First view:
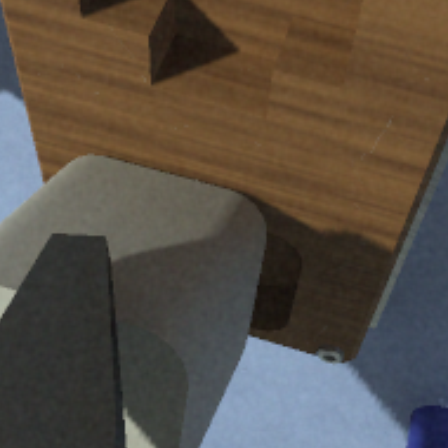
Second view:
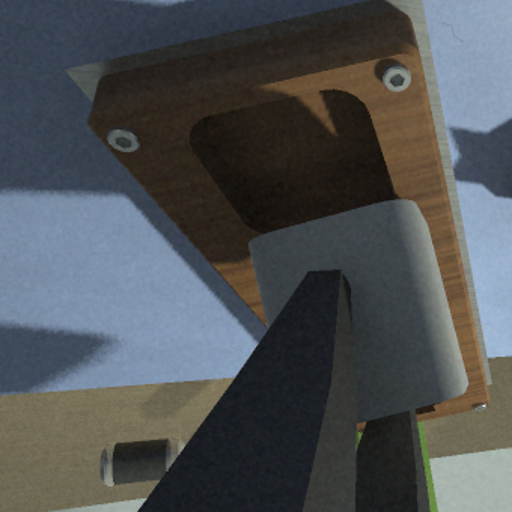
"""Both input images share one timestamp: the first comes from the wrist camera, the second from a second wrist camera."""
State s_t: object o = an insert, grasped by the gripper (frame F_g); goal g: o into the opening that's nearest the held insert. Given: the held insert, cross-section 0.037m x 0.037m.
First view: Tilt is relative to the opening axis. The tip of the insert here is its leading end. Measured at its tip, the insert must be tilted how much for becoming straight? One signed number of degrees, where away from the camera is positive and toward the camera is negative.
-27°

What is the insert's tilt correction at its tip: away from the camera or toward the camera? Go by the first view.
The tip needs 27° toward the camera.

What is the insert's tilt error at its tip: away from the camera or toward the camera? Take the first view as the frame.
The tip is off by 27° away from the camera.

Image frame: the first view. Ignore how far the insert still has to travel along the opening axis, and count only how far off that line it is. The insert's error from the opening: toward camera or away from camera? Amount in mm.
Toward camera, 11 mm.

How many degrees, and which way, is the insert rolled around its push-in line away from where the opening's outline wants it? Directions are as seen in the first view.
2° counterclockwise.

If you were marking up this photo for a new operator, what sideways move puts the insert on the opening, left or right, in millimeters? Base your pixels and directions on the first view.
Right, 8 mm

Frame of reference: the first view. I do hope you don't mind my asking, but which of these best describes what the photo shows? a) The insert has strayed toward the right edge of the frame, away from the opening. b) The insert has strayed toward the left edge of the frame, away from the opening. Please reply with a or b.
b

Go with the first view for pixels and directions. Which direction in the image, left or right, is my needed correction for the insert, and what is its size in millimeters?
Right, 8 mm

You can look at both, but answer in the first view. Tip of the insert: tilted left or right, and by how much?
Right by 7°
